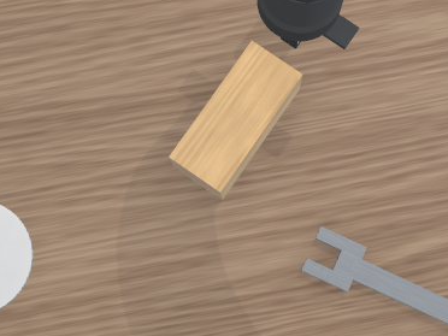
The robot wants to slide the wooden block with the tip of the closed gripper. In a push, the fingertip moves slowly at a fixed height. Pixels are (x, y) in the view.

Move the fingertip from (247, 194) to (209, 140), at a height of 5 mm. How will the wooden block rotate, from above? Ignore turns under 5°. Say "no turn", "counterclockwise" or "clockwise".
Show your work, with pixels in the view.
In the view, it goes mostly up.
The center of mass is at (236, 122). Projected to the push's height, it's at (237, 127).
The push's line passes left of the center of mass.
Pushing up, left of the center of mass, turns it clockwise.
Answer: clockwise
